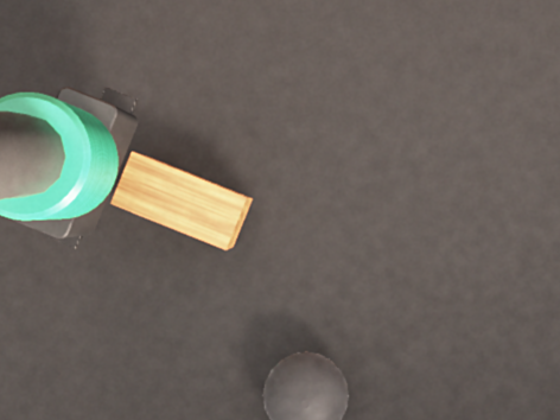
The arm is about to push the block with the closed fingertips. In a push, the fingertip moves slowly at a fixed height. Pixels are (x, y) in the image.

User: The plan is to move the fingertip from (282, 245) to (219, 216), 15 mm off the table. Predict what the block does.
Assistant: It slides along with almost no turn.
